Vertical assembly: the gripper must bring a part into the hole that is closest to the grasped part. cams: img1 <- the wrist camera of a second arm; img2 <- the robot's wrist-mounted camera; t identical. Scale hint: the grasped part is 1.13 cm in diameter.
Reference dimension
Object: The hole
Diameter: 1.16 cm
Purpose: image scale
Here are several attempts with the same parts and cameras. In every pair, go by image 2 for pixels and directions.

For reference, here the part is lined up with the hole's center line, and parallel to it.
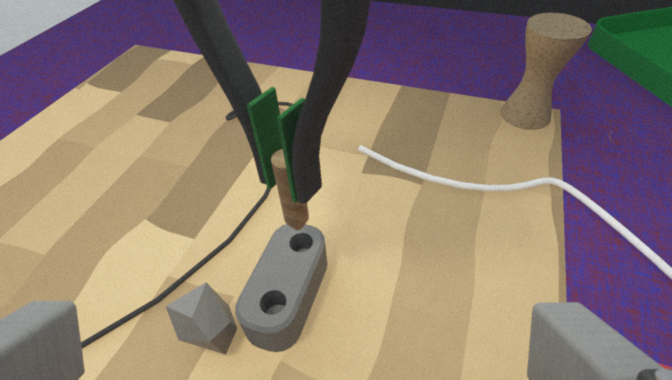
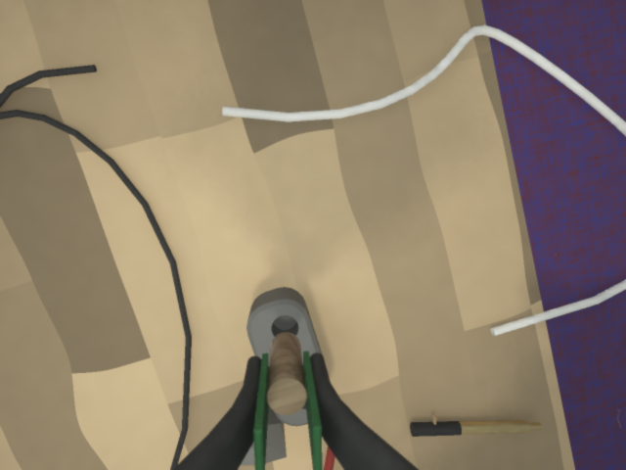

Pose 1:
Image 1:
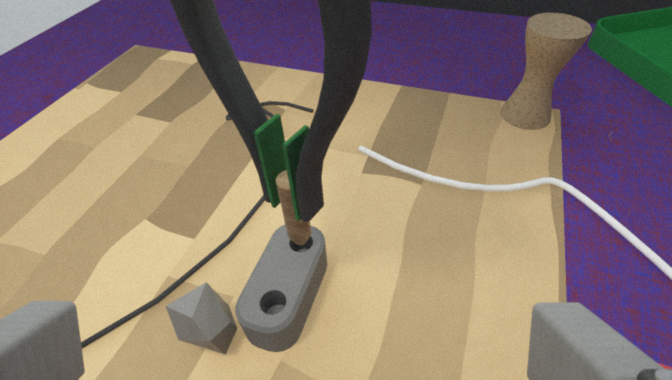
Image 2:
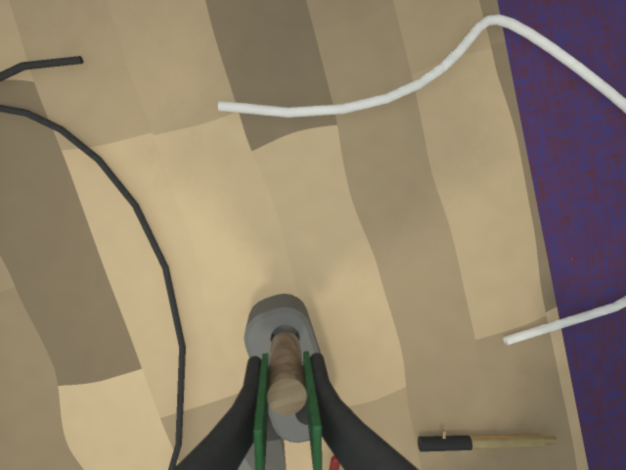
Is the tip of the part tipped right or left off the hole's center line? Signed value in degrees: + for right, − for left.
0

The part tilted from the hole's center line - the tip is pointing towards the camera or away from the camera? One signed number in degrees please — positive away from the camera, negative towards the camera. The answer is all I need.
0

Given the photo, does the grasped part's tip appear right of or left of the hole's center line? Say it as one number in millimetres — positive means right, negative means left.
0.0

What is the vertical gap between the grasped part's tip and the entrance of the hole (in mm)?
1.0
